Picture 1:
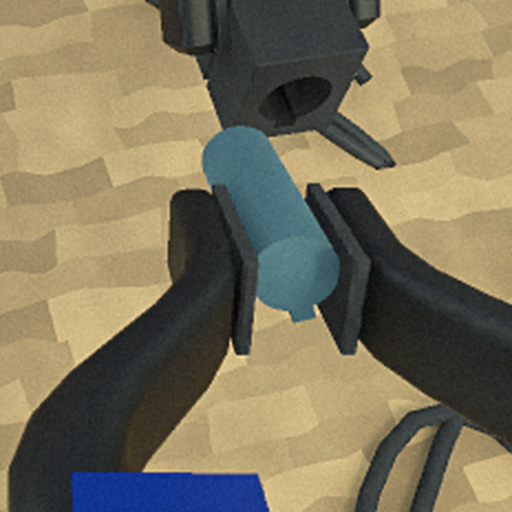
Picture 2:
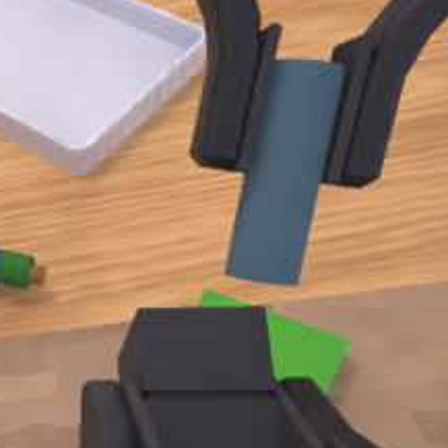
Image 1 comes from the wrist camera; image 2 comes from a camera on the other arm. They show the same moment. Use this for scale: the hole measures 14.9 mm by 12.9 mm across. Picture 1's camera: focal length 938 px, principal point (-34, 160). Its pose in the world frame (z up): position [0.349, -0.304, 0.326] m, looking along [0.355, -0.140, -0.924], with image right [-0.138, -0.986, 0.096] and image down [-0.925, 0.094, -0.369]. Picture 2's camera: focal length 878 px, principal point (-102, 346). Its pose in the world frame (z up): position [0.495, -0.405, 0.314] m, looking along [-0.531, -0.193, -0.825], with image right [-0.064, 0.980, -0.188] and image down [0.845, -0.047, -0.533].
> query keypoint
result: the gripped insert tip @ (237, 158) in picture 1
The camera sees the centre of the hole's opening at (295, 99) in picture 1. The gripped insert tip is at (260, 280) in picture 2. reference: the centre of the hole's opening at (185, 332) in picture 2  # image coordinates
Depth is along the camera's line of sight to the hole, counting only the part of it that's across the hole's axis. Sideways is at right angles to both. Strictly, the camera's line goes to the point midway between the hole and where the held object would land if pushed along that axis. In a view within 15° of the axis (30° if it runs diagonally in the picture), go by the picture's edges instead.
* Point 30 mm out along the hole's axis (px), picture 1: (359, 247)
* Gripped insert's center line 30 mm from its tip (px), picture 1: (283, 250)
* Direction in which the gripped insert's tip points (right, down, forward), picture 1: [0.04, -0.44, 0.90]
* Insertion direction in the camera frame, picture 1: [-0.16, -0.83, 0.54]
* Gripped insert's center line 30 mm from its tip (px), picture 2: (297, 103)
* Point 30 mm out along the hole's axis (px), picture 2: (170, 180)
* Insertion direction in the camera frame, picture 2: [-0.02, 0.94, -0.35]
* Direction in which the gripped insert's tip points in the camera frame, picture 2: [-0.12, 0.97, 0.20]
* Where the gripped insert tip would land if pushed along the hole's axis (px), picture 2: (267, 332)
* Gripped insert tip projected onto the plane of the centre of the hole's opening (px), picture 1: (220, 112)
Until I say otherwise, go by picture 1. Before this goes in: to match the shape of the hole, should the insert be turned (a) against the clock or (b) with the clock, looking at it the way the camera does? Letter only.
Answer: b
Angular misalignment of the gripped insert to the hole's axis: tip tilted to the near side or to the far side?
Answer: Far side
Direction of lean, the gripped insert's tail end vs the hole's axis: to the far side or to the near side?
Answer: Near side
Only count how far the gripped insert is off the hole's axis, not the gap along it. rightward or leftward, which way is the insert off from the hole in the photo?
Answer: leftward
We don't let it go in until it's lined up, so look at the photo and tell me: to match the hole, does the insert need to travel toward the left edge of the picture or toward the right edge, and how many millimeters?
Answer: Toward the right edge, 12.7 mm
